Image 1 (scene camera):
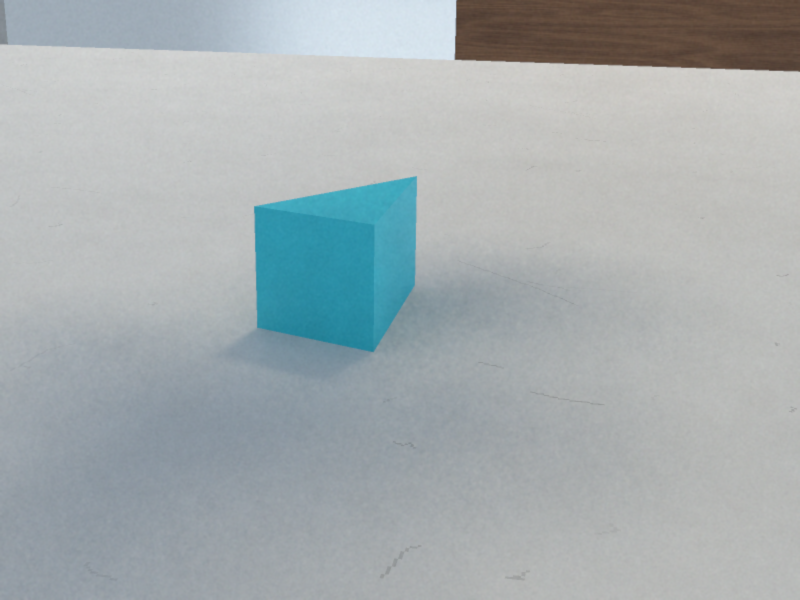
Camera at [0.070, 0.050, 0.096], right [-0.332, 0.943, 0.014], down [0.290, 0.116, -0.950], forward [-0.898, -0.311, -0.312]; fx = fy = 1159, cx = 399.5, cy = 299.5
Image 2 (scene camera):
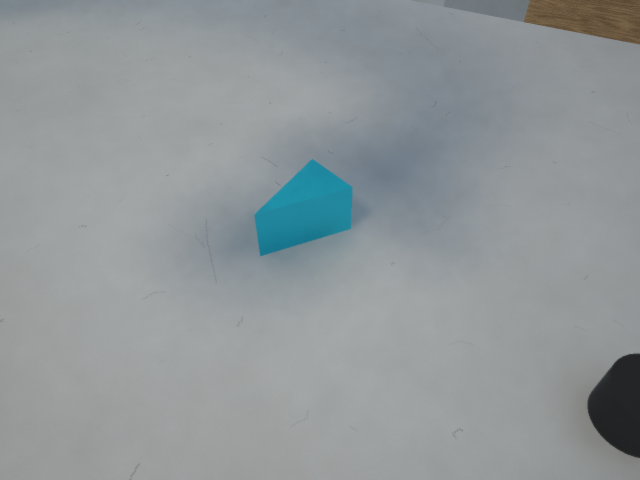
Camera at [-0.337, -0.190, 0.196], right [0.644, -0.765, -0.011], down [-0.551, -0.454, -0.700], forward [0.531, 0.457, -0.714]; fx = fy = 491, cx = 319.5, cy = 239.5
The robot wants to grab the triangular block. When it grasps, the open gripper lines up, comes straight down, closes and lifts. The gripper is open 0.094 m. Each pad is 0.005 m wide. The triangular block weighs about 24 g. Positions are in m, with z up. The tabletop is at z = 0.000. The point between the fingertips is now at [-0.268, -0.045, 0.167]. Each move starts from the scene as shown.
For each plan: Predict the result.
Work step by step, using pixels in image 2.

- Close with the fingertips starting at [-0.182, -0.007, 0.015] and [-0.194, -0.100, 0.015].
Open fingertips: [256, 171] and [370, 254]
Their height above the table: 0.015 m
Way in: clear.
The fingers overlap it by 0.016 m from their tips.
Width at the pads: 0.024 m
Once gripped, the pads press on it about 20° from head-on.
Weight: about 24 g
Center of mass: [308, 207], 0.000 m horizontally from the middle of where it's gripped
The pads can hold that.
Answer: It's held firmly, and lifts cleanly.

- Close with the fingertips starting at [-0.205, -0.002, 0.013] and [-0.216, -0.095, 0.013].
Open fingertips: [224, 188] and [335, 278]
Their height above the table: 0.013 m
Way in: clear.
The fingers overlap it by 0.018 m from their tips.
Width at the pads: 0.009 m
Once gripped, the pads press on it about 20° from head-on.
Weight: about 24 g
Center of mass: [308, 207], 0.023 m horizontally from the middle of where it's gripped
The pads can hold that.
Answer: It's held firmly, and lifts cleanly.

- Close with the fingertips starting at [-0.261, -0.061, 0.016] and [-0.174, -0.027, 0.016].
Open fingertips: [217, 294] and [290, 174]
Their height above the table: 0.016 m
Way in: clear.
The fingers overlap it by 0.014 m from their tips.
They meet a corner or a slope.
That's too steep for friction to hold.
Answer: It slips out as the fingers close.

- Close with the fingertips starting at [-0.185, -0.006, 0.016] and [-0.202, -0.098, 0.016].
Open fingertips: [251, 171] and [359, 260]
Their height above the table: 0.016 m
Way in: clear.
The fingers overlap it by 0.015 m from their tips.
Width at the pads: 0.021 m
Once gripped, the pads press on it about 20° from head-on.
Weight: about 24 g
Center of mass: [308, 207], 0.006 m horizontally from the middle of where it's gripped
The pads can hold that.
Answer: It's held firmly, and lifts cleanly.

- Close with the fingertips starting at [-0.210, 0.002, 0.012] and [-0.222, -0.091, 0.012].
Open fingertips: [212, 191] and [322, 282]
Their height above the table: 0.012 m
Way in: clear.
The fingers overlap it by 0.019 m from their tips.
Width at the pads: 0.006 m
Once gripped, the pads press on it about 20° from head-on.
Weight: about 24 g
Center of mass: [308, 207], 0.029 m horizontally from the middle of where it's gripped
The pads can hold that.
Answer: It's held firmly, and lifts cleanly.

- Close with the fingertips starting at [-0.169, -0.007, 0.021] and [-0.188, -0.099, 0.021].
Open fingertips: [270, 152] and [376, 238]
Their height above the table: 0.021 m
Way in: clear.
The fingers overlap it by 0.010 m from their tips.
Width at the pads: 0.030 m
Once gripped, the pads press on it about 20° from head-on.
Weight: about 24 g
Center of mass: [308, 207], 0.009 m horizontally from the middle of where it's gripped
The pads can hold that.
Answer: It's held firmly, and lifts cleanly.

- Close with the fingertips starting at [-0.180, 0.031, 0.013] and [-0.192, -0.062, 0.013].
Open fingertips: [218, 148] and [317, 222]
Their height above the table: 0.013 m
Way in: a finger hits the triangular block at [322, 194].
Answer: A finger hits the triangular block on the way in.

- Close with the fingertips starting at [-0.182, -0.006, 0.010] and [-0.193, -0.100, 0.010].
Open fingertips: [257, 175] and [370, 258]
Their height above the table: 0.010 m
Way in: clear.
The fingers overlap it by 0.020 m from their tips.
Width at the pads: 0.024 m
Once gripped, the pads press on it about 20° from head-on.
Weight: about 24 g
Center of mass: [308, 207], 0.001 m horizontally from the middle of where it's gripped
The pads can hold that.
Answer: It's held firmly, and lifts cleanly.
